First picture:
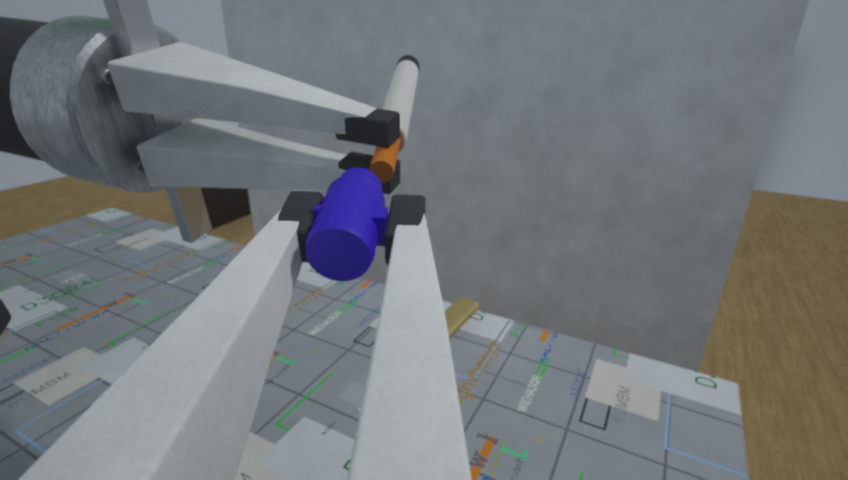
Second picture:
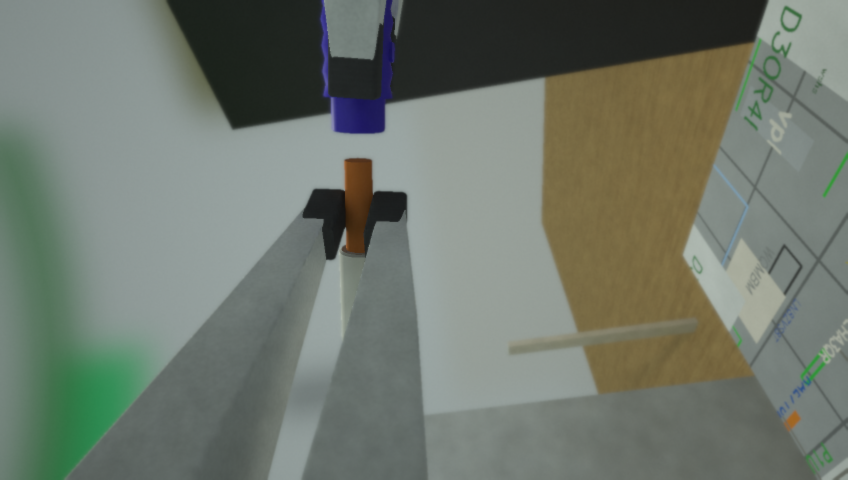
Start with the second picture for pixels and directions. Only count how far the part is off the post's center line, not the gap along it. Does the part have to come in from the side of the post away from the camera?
No
